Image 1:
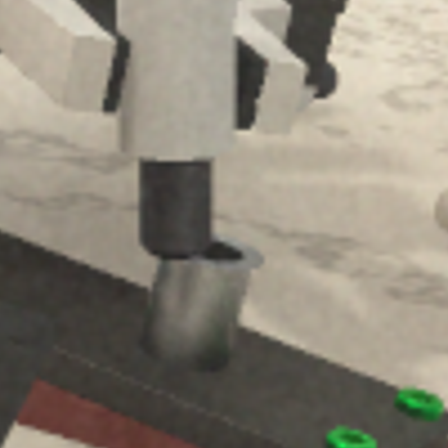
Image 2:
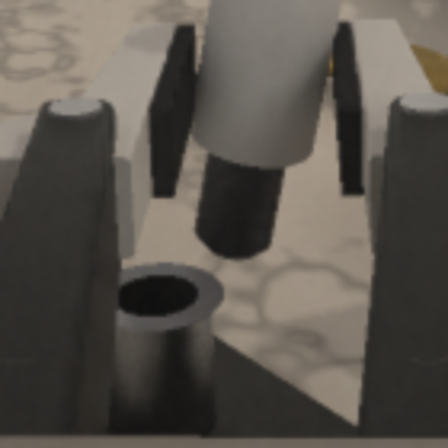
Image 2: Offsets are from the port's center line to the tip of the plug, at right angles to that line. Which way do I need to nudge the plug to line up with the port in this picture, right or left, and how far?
Left, 9 mm

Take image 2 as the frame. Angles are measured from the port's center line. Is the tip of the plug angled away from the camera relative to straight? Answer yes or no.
yes

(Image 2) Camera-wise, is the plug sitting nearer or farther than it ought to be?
farther

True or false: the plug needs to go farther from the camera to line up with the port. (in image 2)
False

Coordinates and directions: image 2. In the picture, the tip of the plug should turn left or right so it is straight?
right
